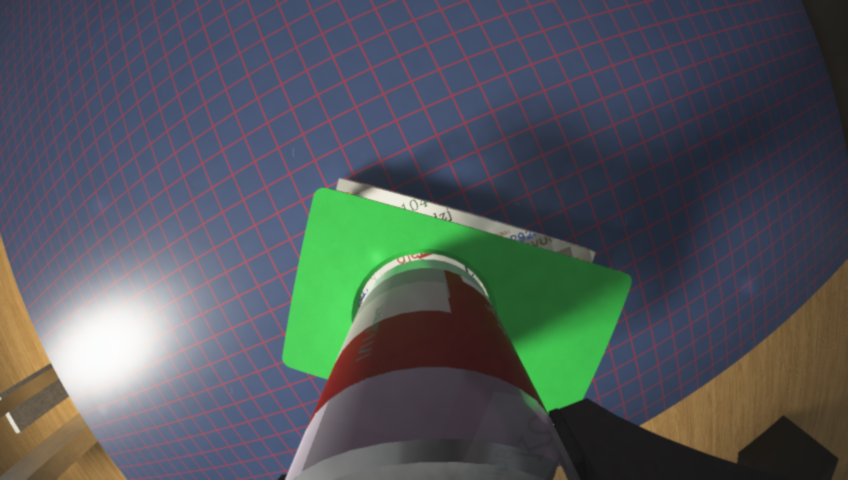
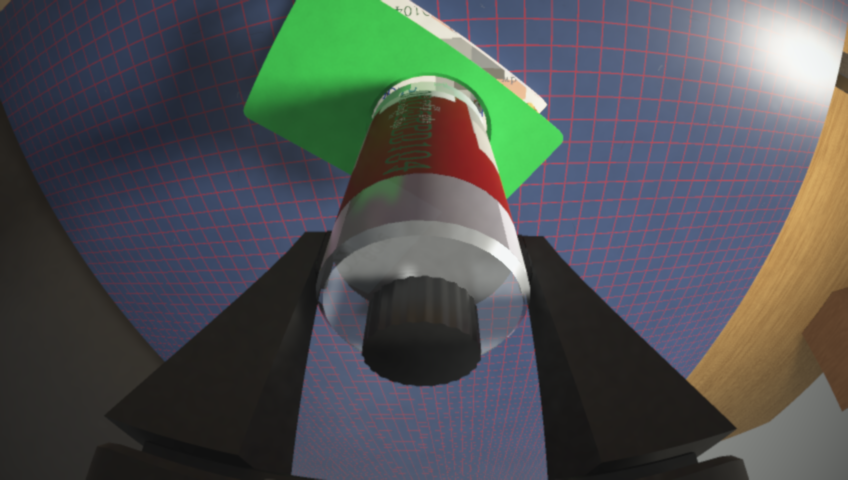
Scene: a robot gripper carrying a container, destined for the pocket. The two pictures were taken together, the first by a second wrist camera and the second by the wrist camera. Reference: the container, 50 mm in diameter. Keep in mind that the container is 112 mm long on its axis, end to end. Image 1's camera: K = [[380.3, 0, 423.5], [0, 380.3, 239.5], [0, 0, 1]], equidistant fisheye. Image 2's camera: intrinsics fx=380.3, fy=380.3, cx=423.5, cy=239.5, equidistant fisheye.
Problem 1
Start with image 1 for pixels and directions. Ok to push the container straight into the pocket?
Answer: Yes. It's lined up and straight, so guide it straight in.
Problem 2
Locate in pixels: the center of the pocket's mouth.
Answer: x=424, y=321
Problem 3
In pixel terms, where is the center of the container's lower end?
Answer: x=426, y=322
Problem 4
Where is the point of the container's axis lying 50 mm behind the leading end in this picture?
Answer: x=428, y=394
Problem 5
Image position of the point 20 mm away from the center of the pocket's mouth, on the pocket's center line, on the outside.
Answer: x=424, y=343
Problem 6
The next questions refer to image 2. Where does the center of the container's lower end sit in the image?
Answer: x=427, y=134
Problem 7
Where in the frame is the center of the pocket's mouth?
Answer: x=428, y=133
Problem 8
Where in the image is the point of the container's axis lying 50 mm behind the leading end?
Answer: x=425, y=194
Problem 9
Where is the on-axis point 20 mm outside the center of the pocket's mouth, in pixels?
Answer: x=428, y=153
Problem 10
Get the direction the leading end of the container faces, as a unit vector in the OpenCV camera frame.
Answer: [0.02, -0.63, 0.77]
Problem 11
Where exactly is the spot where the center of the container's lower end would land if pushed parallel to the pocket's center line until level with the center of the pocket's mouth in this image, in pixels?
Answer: x=427, y=133
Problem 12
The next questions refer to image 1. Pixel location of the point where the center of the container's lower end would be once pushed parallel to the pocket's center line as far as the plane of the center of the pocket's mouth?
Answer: x=426, y=320
